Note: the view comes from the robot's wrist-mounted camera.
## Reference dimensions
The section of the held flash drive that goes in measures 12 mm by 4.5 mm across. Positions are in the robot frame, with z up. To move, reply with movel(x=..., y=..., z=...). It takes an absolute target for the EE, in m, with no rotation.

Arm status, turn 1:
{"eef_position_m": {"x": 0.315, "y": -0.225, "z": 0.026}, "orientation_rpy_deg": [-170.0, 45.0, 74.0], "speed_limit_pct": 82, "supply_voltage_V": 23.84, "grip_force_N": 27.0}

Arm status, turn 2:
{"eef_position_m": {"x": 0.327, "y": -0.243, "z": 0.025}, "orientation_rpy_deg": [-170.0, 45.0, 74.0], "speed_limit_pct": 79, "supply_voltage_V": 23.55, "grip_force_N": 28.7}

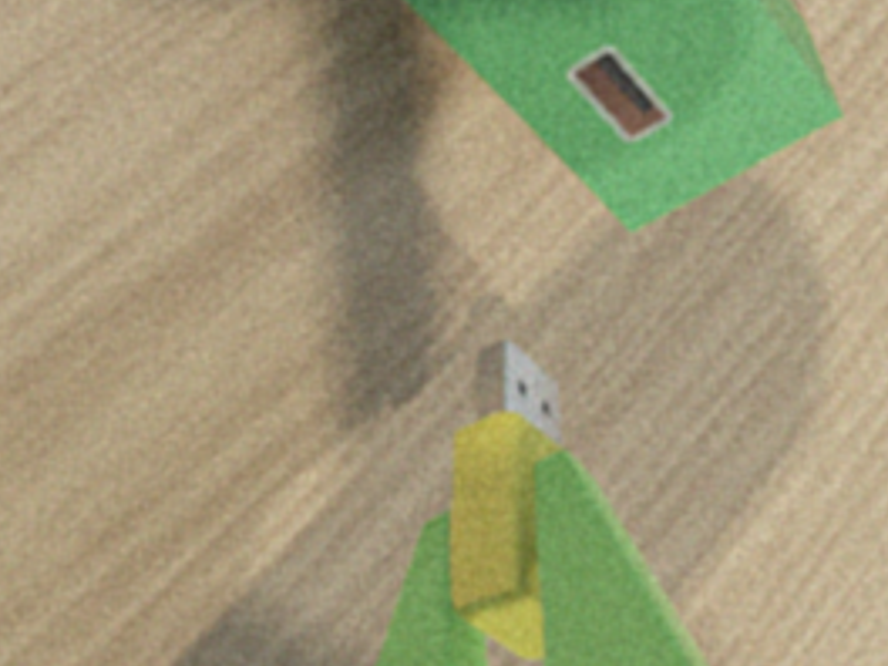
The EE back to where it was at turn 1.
movel(x=0.315, y=-0.225, z=0.026)

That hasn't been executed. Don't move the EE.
movel(x=0.327, y=-0.243, z=0.025)
